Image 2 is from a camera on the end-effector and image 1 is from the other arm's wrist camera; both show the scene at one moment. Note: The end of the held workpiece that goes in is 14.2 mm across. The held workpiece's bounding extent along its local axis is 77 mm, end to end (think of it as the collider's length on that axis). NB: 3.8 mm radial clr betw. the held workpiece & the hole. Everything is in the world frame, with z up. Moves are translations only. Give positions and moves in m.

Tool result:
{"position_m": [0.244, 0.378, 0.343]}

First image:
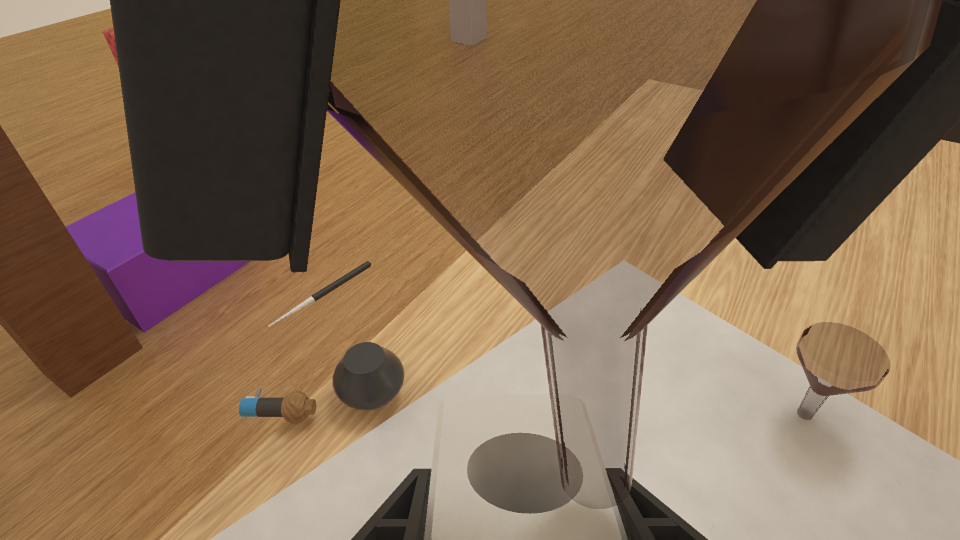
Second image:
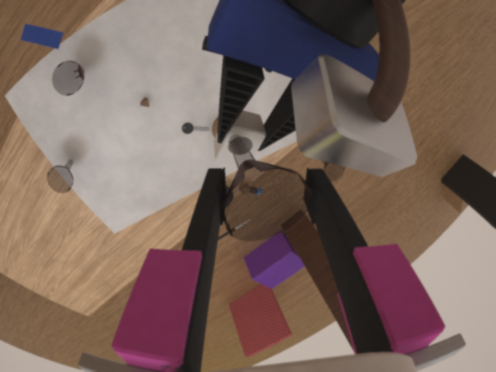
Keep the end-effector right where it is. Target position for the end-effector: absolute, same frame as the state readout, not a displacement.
[0.244, 0.378, 0.343]
